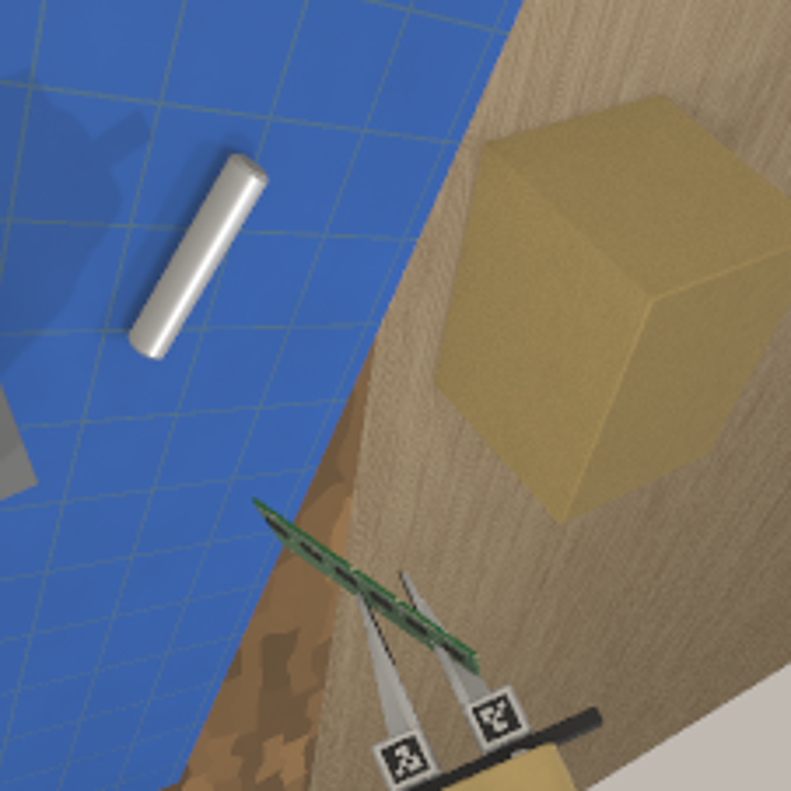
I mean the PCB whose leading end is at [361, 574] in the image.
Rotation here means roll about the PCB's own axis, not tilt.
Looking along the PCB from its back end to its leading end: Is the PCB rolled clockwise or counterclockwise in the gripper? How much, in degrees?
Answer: clockwise, 30°
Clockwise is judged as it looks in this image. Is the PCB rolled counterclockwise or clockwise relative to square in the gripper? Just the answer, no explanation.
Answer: counterclockwise
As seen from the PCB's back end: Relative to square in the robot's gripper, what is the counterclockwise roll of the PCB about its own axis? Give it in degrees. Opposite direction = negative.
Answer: -30
